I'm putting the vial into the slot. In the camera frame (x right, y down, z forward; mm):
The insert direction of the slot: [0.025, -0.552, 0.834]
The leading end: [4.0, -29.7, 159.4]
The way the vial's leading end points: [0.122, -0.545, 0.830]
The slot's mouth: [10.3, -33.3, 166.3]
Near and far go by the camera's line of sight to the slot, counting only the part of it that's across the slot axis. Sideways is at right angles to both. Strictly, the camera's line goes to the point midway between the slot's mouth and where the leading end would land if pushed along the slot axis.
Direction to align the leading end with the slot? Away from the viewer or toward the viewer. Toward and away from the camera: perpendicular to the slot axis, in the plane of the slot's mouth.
Away

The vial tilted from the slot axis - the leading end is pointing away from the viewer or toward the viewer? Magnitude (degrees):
0°

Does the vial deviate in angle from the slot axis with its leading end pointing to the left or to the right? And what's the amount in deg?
Right, 6°

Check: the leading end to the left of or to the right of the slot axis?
Left
